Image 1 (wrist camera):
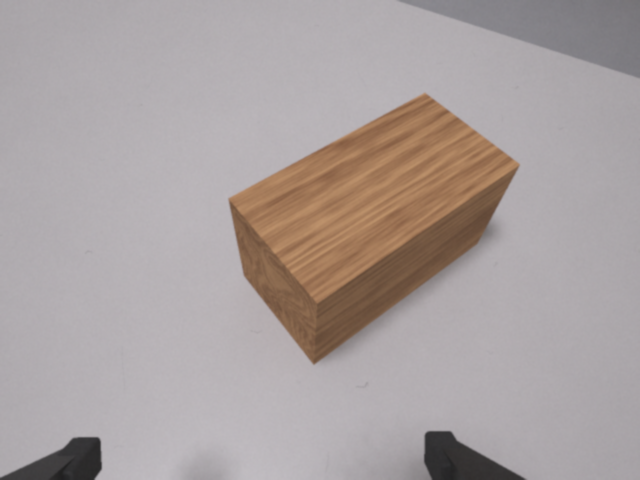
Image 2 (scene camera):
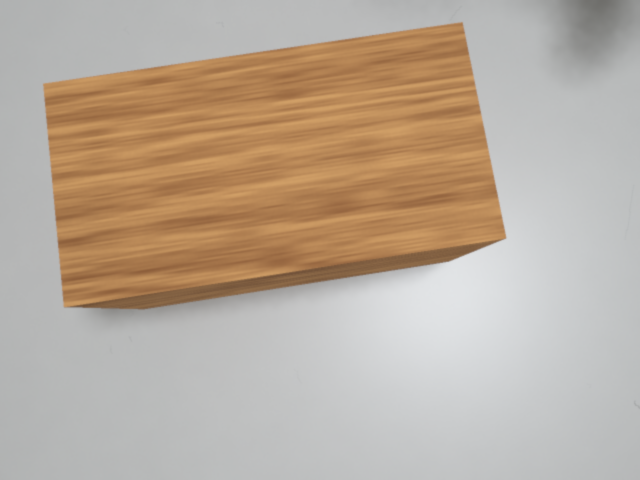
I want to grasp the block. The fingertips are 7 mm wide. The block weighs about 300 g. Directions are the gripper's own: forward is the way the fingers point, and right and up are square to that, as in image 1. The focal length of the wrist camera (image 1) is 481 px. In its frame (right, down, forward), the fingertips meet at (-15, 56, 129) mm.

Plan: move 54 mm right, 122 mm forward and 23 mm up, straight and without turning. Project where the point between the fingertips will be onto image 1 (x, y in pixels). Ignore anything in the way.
(386, 279)

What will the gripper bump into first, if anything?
The block
